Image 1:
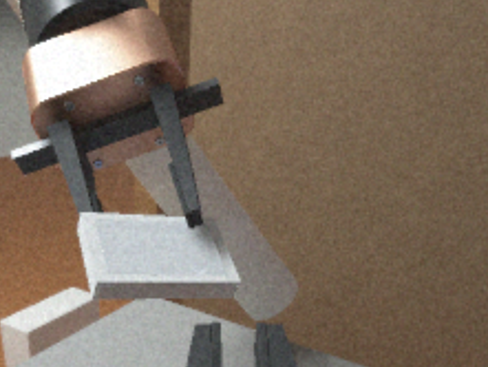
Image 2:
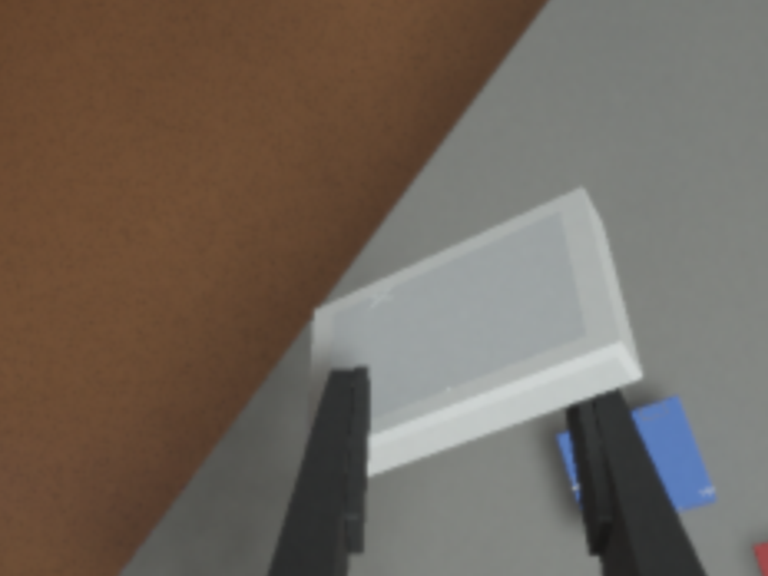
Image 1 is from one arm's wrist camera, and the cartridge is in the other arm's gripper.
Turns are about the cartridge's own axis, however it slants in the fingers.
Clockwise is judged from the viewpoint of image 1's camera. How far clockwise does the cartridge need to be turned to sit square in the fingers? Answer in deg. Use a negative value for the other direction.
-30.7
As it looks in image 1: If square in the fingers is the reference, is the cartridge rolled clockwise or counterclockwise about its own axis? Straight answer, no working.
Clockwise
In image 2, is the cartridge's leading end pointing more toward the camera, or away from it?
Away
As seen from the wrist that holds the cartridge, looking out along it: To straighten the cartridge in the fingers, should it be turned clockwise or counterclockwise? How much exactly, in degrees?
30.7 degrees clockwise
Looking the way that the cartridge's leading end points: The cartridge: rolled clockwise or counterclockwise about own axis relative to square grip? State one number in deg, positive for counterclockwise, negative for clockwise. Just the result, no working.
+30.7
